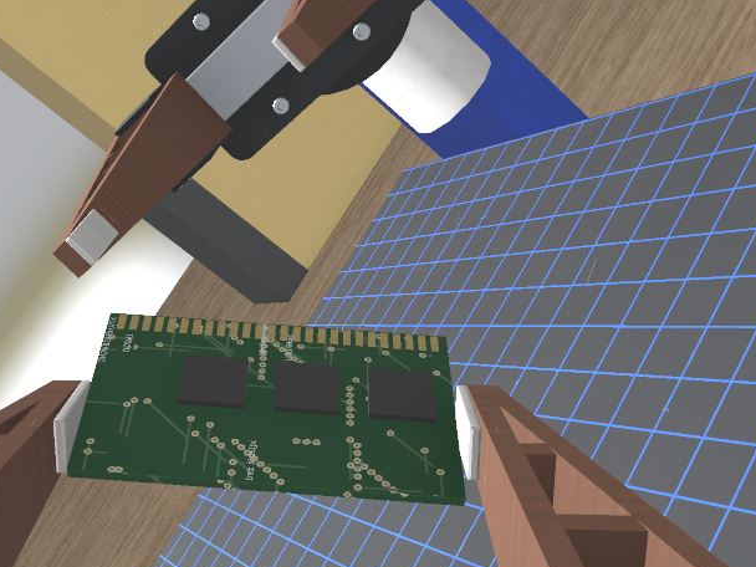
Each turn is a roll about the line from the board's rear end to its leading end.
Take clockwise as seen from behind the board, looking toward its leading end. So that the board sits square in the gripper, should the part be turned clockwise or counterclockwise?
Counterclockwise
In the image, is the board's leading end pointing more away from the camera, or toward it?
Away
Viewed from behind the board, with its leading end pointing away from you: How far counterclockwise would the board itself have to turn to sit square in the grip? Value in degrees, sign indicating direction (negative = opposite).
5
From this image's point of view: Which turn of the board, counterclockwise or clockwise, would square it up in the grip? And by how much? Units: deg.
5° counterclockwise
